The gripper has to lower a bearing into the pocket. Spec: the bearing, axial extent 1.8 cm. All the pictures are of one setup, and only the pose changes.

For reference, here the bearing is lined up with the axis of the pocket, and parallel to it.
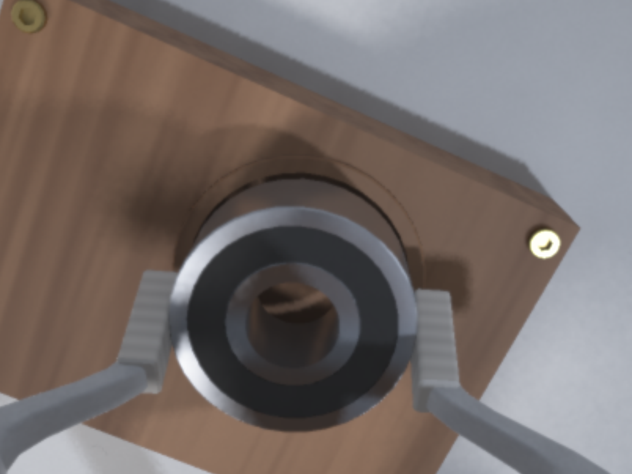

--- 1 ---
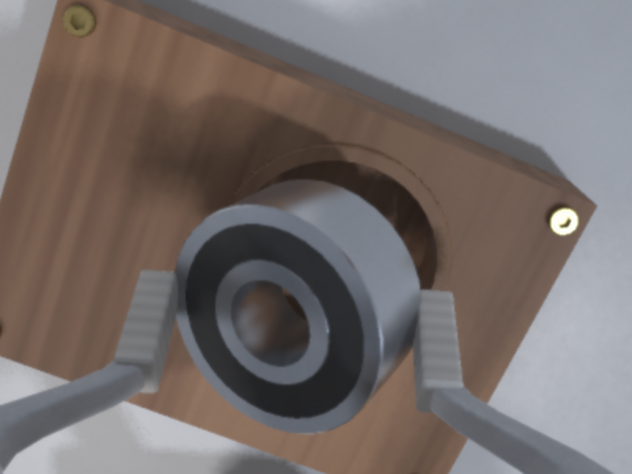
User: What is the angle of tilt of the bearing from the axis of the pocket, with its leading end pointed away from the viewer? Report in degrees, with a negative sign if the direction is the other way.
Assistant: -2
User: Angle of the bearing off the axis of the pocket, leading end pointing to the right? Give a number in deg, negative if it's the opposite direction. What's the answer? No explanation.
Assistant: +27
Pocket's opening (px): (333, 261)
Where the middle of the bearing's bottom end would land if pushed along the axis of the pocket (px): (318, 260)
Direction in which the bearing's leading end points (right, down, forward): [0.48, -0.28, 0.83]
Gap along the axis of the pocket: 14.0 mm

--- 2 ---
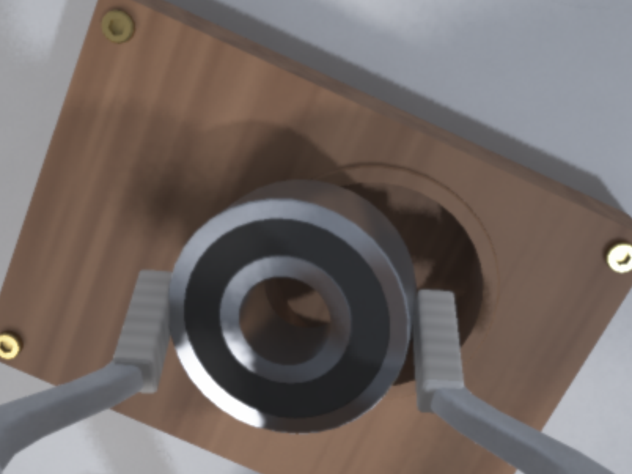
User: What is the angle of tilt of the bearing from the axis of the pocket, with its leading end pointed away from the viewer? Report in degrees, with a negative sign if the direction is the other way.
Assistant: +2
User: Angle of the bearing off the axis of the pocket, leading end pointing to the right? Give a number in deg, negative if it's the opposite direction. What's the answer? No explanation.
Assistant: +7
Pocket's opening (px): (371, 289)
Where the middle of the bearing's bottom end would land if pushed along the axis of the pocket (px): (307, 280)
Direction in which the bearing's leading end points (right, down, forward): [0.19, -0.23, 0.95]
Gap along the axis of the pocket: 4.2 mm

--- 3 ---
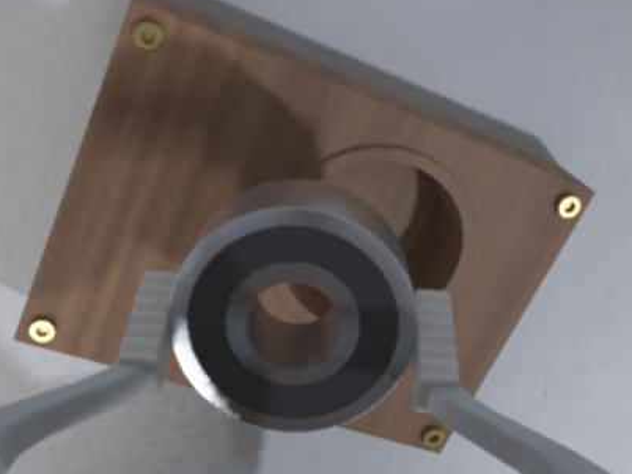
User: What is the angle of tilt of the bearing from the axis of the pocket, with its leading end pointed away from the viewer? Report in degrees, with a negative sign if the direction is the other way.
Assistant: +8
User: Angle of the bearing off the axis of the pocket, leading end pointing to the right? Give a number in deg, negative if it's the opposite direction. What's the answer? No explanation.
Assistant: +8
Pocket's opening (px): (373, 249)
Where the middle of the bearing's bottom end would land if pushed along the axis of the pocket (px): (282, 228)
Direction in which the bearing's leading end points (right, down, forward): [0.02, -0.31, 0.95]
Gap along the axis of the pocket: 27.4 mm

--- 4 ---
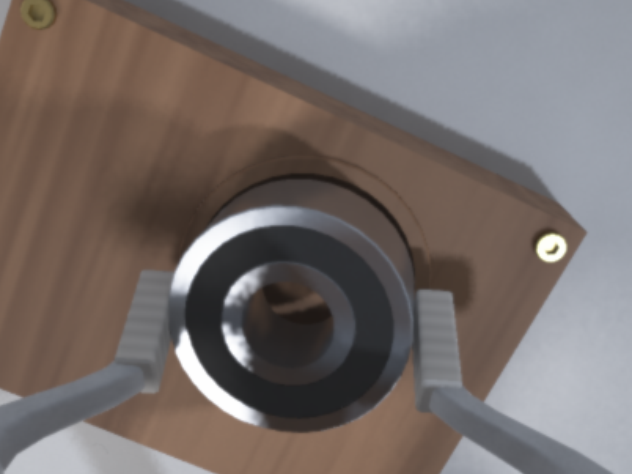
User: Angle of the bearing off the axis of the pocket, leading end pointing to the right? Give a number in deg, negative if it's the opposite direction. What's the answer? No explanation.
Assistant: +7
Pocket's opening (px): (303, 280)
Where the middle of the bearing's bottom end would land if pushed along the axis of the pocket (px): (303, 280)
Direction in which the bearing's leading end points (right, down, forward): [0.14, -0.30, 0.95]
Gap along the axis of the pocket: 2.7 mm

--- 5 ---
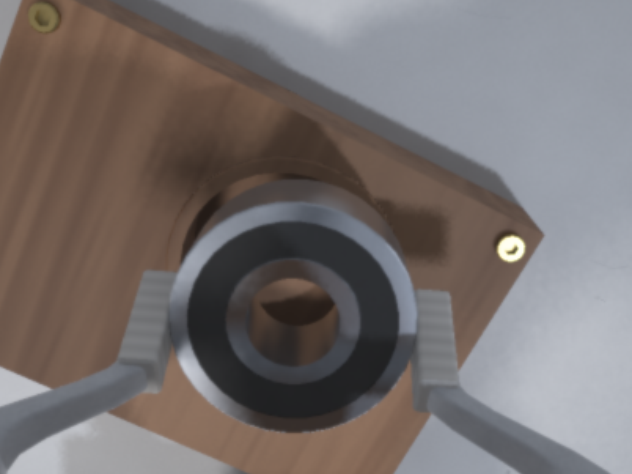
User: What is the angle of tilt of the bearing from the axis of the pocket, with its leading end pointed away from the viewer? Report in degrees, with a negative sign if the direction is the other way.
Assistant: +3
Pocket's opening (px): (282, 272)
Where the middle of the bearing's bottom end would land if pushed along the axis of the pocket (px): (300, 260)
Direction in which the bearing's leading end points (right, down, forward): [0.01, -0.26, 0.96]
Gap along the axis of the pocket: 14.1 mm

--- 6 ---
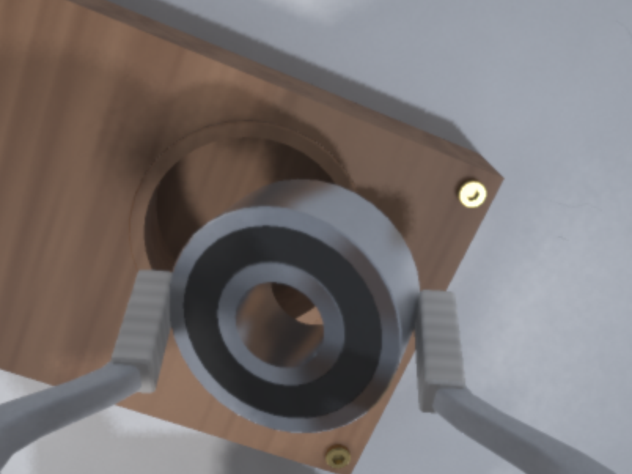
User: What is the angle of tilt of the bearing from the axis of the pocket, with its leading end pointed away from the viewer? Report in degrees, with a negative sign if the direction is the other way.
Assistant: +1
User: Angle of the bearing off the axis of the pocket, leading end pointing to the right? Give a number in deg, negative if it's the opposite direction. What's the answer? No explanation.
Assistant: +21
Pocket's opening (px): (248, 237)
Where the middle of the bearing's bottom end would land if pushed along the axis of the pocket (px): (306, 252)
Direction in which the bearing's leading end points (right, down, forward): [0.30, -0.30, 0.91]
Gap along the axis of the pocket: 16.9 mm

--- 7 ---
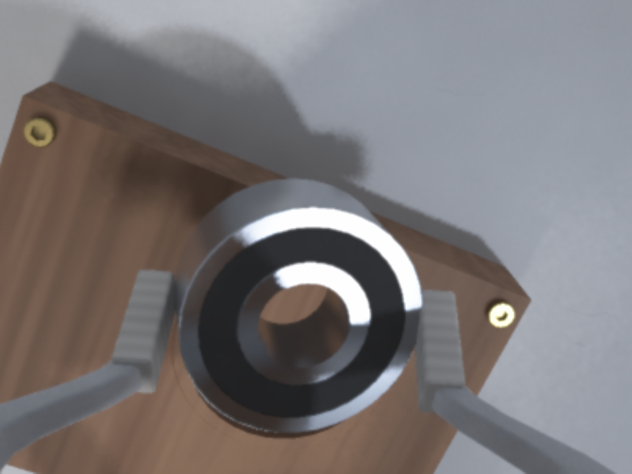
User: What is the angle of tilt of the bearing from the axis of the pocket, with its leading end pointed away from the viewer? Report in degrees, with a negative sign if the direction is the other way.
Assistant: -1
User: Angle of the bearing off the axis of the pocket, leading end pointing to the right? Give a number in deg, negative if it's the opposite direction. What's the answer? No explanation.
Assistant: -9
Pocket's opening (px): (286, 353)
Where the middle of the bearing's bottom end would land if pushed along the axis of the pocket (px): (285, 259)
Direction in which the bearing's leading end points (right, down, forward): [-0.22, -0.31, 0.92]
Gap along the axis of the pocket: 14.0 mm
